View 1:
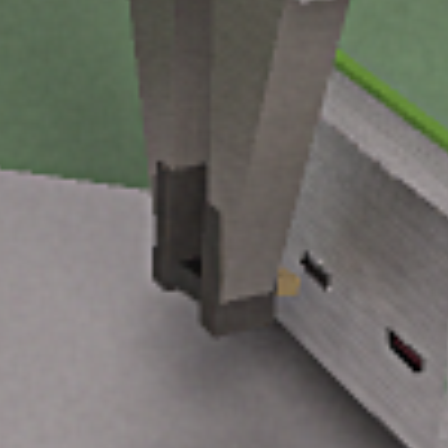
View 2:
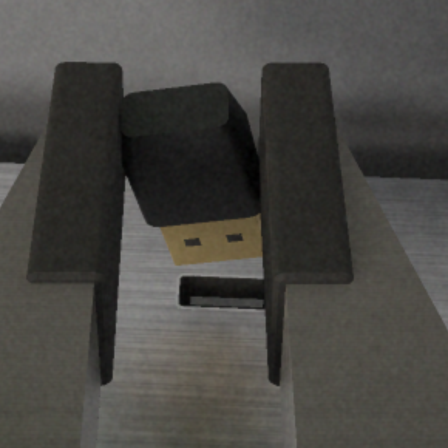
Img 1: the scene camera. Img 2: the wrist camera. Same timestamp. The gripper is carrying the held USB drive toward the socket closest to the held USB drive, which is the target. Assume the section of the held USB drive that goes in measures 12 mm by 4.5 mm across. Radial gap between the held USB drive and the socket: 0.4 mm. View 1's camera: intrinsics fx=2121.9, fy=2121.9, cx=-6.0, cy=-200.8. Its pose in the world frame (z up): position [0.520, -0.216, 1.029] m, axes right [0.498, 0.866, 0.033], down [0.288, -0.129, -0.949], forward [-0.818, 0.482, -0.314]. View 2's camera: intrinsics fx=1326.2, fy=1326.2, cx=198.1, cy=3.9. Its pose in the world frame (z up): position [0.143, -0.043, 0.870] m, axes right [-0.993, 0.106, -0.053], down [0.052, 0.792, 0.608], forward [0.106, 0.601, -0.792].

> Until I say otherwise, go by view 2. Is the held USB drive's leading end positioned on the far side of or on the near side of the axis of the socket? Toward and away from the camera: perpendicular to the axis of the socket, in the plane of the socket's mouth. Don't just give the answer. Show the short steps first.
View 2: tip at (220, 246), socket at (227, 292)
View 1: tip at (283, 276), socket at (314, 269)
Let g be the gap along the axis, d the offset away from view 2's camera, and s the offset to the right in view 2
s ≈ -0.9 mm
In view 2 it looks 5.8 mm out along the axis: 0.65 g + 0.76 d = 5.8
In view 1 it looks 0.0 mm across the axis (down is positive): 0.83 d - 0.56 s = 0.0
Solving: g = 9.6 mm, d = -0.6 mm
=> near side

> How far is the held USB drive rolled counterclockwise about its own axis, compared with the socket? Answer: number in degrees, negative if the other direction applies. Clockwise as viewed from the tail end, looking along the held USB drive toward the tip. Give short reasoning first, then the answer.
Across its tip, its midline runs from (174, 251) to (267, 241)
Matched to the socket, that would run from (174, 249) to (267, 243)
So it's rolled about 3° counterclockwise
=> 3

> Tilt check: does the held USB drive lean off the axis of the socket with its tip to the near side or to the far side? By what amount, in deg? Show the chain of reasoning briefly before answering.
Tip at (220, 246)
30 mm back along its center line: (176, 114)
If it were straight, that would be at (223, 67)
The difference has a component of 39.9 px to the near side
At about 5.88 px/mm, that's 39.9 / 5.88 = 6.8 mm
Its tail end leans asin(6.8 / 30) = 13° that way, so its tip points to the far side
=> far side, 13°

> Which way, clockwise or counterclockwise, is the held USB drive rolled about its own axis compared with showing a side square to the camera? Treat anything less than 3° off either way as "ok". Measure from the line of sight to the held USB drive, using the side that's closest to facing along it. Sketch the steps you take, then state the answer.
Across its tip, its midline runs from (174, 251) to (267, 241)
Square to the camera, that would run from (176, 261) to (265, 231)
So it's rolled about 15° clockwise
=> clockwise

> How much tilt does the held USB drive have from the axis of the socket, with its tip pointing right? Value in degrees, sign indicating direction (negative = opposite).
10

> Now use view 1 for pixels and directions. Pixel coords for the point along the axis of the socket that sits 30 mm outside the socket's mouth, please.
(209, 292)

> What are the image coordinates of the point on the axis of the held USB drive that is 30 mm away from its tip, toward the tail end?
(192, 283)

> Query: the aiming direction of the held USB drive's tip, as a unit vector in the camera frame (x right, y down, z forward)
[0.80, 0.08, 0.59]

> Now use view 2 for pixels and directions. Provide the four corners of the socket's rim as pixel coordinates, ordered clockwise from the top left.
(180, 275), (275, 279), (275, 310), (177, 306)

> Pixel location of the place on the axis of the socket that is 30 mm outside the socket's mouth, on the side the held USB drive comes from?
(230, 125)

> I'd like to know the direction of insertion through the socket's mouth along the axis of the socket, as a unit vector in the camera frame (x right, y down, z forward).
[0.00, 0.79, 0.61]

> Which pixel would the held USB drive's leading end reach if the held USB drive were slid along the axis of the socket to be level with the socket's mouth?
(219, 296)

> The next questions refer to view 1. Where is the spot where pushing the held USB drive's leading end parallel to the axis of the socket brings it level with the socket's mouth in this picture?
(317, 269)
